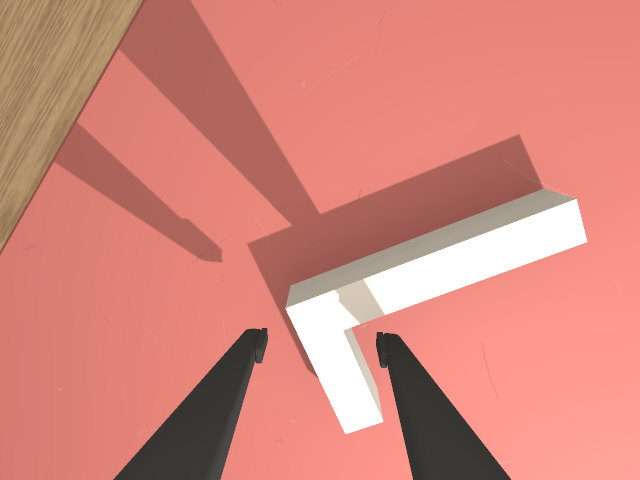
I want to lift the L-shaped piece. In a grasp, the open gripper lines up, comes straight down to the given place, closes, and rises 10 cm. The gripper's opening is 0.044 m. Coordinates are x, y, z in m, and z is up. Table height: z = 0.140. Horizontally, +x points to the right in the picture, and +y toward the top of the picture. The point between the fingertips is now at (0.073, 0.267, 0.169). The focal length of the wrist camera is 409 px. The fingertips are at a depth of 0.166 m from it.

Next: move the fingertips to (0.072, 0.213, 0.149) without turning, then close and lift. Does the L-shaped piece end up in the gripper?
No

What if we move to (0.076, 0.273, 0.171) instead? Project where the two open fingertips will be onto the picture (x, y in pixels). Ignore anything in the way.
(275, 324) and (385, 327)

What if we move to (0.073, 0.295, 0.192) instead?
(255, 295) and (387, 299)
